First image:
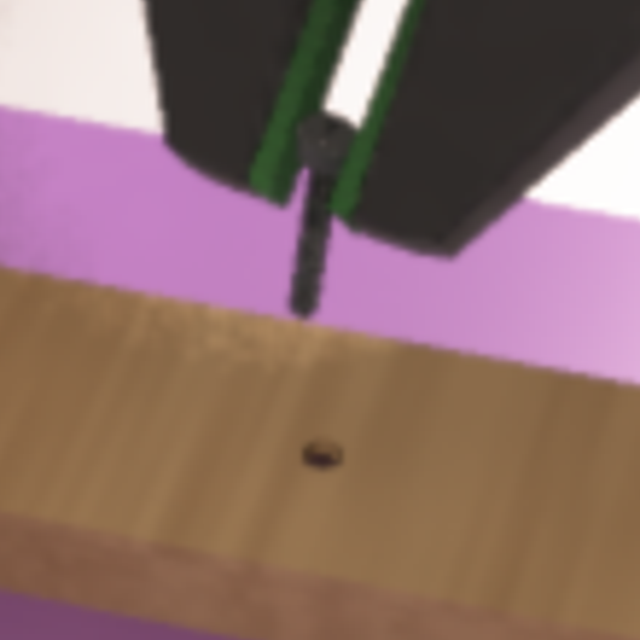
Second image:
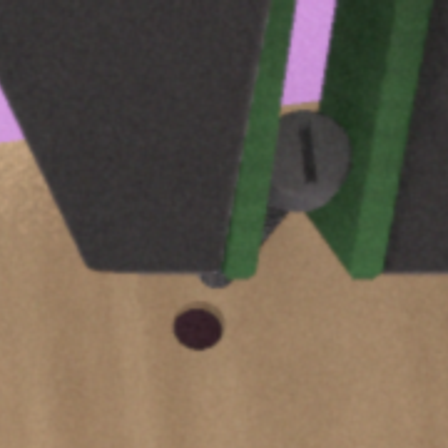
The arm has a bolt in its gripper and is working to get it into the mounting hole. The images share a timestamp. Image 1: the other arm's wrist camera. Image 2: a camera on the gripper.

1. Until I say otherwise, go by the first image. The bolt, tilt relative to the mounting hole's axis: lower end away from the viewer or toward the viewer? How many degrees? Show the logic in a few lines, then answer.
If it were straight, the bolt would be seen about 48° from end-on
It's seen about 45° from end-on
Its upper end leans 48 - 45 = 3° toward the viewer, so its lower end points away from the viewer
Answer: Away, 3°

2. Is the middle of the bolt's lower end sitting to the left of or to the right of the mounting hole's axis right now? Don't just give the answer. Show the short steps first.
Lower end at (303, 308), mounting hole at (322, 454)
Gap along the axis ≈ 21.2 mm
Pushed straight in, it lands at (307, 468)
Its miss has a component of 16.2 px to the left
Scale that way ≈ 10.03 px/mm
Offset = 16.2 / 10.03 = 1.6 mm
Answer: Left

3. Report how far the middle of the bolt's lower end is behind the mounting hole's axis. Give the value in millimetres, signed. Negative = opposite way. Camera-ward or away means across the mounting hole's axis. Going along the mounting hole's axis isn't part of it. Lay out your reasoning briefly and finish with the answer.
The first image: lower end at (303, 308), mounting hole at (322, 454)
The second image: lower end at (216, 270), mounting hole at (198, 325)
Let g be the gap along the axis, d the offset away from the first image's camera, and s the offset to the right in the first image
s ≈ -1.6 mm
In the first image it looks 13.8 mm out along the axis: 0.71 g + 0.7 d = 13.8
In the second image it looks 0.0 mm across the axis (right is positive): -0.64 d + 0.77 s = 0.0
Solving: g = 21.3 mm, d = -1.9 mm
Answer: -1.9

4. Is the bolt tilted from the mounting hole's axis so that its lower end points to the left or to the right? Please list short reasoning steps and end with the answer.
Lower end at (303, 308)
20 mm back along its center line: (326, 152)
If it were straight, that would be at (298, 141)
The difference has a component of 27.7 px to the right
At about 11.16 px/mm, that's 27.7 / 11.16 = 2.5 mm
Its upper end leans asin(2.5 / 20) = 7° that way, so its lower end points to the left
Answer: Left
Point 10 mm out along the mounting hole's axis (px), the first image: (321, 381)
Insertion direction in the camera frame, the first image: [0.01, 0.66, 0.75]
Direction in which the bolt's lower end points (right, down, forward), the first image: [-0.12, 0.60, 0.79]
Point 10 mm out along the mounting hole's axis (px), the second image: (210, 287)
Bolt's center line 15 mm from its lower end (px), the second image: (273, 196)
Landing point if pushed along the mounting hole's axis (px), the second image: (190, 353)
